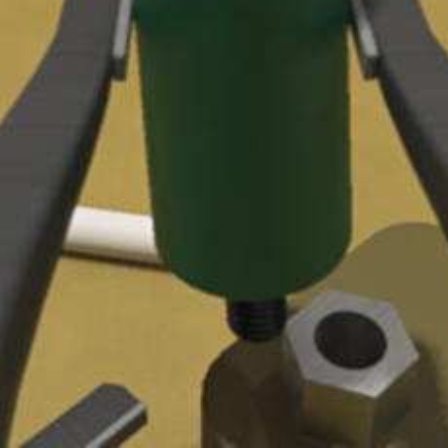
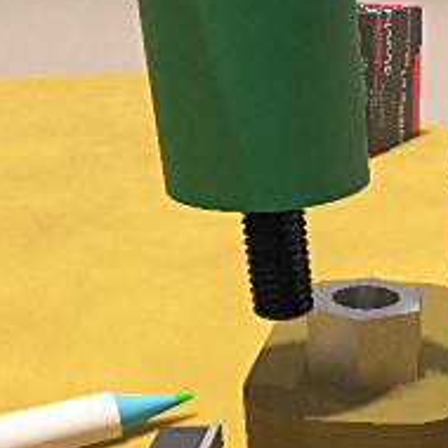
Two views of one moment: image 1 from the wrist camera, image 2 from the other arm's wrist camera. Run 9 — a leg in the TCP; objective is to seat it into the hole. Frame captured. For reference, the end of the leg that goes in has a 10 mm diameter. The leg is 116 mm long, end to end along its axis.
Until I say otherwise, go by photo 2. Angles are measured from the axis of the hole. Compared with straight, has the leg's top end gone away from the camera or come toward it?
Toward

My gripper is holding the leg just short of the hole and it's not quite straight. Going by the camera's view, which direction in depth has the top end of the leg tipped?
Toward the camera

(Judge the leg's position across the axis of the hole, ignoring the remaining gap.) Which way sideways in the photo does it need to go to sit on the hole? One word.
right

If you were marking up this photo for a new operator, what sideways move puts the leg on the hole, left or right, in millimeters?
Right, 13.5 mm

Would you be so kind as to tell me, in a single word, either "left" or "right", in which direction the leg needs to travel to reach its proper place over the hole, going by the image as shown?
right

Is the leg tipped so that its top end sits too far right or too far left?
left

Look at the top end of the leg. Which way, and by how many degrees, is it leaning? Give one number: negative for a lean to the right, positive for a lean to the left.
+3°

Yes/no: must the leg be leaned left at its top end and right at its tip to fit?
no

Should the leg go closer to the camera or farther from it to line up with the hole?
Farther
